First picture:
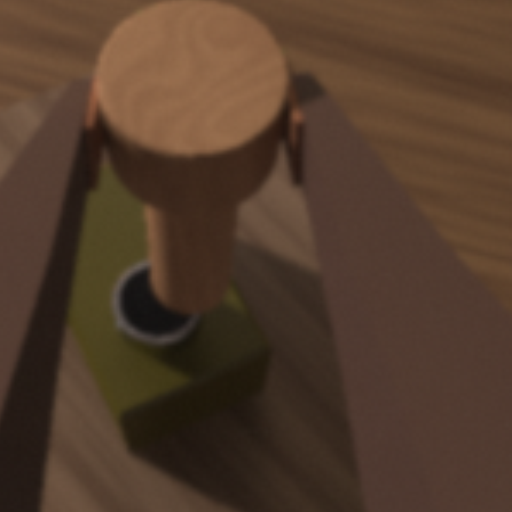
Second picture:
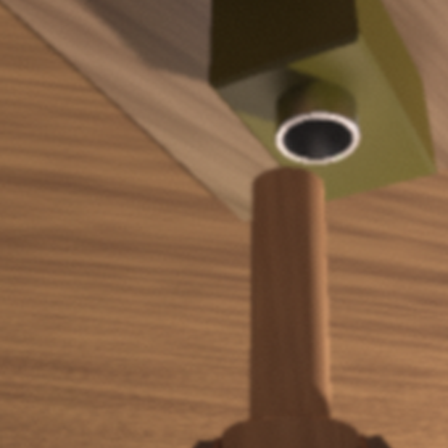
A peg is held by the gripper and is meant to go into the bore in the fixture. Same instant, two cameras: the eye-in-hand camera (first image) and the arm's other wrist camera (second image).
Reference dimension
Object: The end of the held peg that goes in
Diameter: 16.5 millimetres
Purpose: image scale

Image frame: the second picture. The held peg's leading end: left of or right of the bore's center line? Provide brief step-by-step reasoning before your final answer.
Tip at (287,187), bore at (317,139)
Gap along the axis ≈ 13.8 mm
Pushed straight in, it lands at (285,139)
Its miss has a component of 32.1 px left
Scale that way ≈ 4.2 px/mm
Offset = 32.1 / 4.2 = 7.6 mm
Final answer: left
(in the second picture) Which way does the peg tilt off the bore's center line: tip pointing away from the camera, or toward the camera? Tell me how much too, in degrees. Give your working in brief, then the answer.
If it were straight, the peg would be seen about 56° from end-on
It's seen about 56° from end-on
Its back end leans 56 - 56 = 0°
Final answer: 0°
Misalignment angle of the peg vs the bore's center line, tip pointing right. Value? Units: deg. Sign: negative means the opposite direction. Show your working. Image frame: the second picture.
Tip at (287,187)
50 mm back along its center line: (289,393)
If it were straight, that would be at (294,393)
The difference has a component of 4.6 px left
At about 4.91 px/mm, that's 4.6 / 4.91 = 0.9 mm
Its back end leans asin(0.9 / 50) = 1° that way, so its tip points right
Final answer: 1
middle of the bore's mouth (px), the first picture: (157,300)
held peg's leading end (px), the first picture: (191,277)
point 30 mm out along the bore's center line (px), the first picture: (150,246)
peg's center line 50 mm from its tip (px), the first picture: (192,165)
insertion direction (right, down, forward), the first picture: [0.04, 0.58, 0.82]
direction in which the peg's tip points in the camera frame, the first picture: [0.02, 0.58, 0.82]
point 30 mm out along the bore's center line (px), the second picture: (324,247)
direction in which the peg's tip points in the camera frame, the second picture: [0.00, -0.95, 0.30]
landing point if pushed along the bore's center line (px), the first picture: (192,300)
